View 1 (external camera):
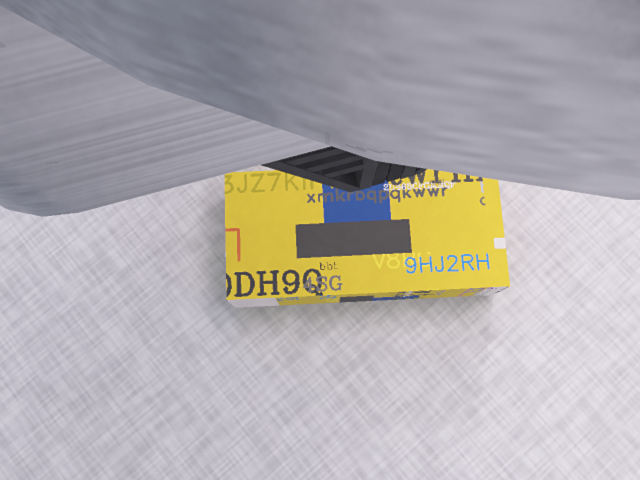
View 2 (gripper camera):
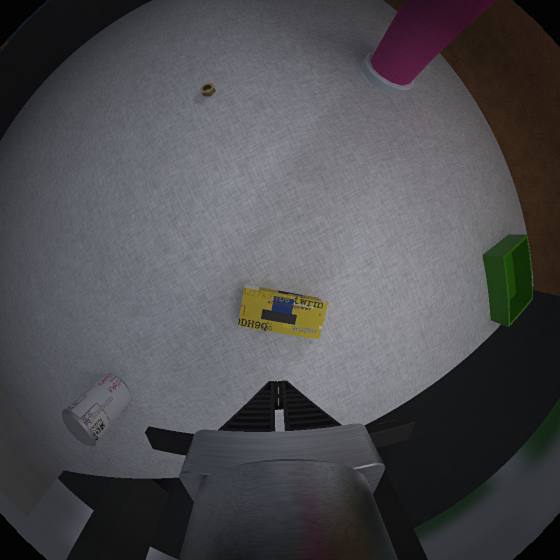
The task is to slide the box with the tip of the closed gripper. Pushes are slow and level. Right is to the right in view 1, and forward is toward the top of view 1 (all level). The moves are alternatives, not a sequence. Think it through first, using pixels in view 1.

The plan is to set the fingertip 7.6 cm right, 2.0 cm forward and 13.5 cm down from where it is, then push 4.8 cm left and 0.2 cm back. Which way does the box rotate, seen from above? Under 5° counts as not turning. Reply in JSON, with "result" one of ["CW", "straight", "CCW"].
Center of mass: [362, 235]
Path: [549, 230] to [422, 237]
The line of the push goes through the center of mass.
That leaves almost no lever to turn it.
Answer: {"result": "straight"}

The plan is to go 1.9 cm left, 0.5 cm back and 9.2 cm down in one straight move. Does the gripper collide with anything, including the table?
Path of the gripper's tip: [380, 165] to [293, 280]
Height above the table: 13.9 cm to 4.7 cm
Nothing is in the way.
Answer: No.

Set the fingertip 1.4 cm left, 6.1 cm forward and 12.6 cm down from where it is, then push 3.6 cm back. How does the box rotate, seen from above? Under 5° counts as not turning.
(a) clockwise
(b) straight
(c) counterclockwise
Center of mass: [362, 235]
Path: [313, 122] to [312, 214]
Looking along the push, its line passes 1.9 cm right of the center of mass.
Pushing on the right turns it counterclockwise.
Answer: c
